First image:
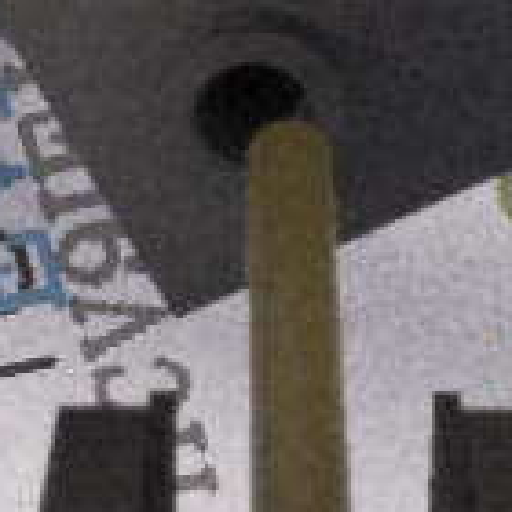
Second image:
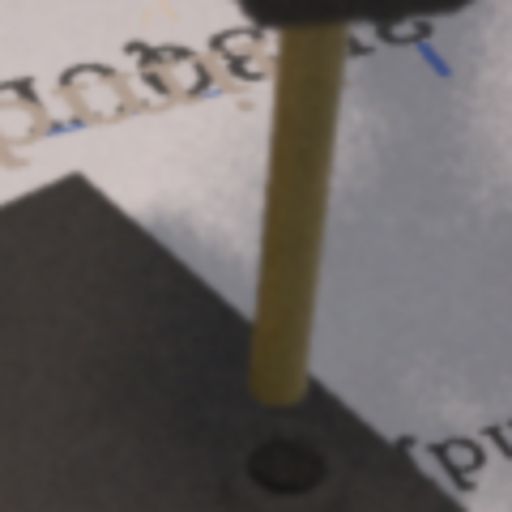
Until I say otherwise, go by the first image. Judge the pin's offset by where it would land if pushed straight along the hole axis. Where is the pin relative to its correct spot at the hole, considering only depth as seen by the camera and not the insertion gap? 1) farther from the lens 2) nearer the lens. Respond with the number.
2
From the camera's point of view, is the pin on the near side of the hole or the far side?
The near side.
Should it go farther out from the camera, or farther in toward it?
Farther out from the camera, 0.9 mm.
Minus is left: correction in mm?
-2.1 mm
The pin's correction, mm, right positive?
-2.1 mm
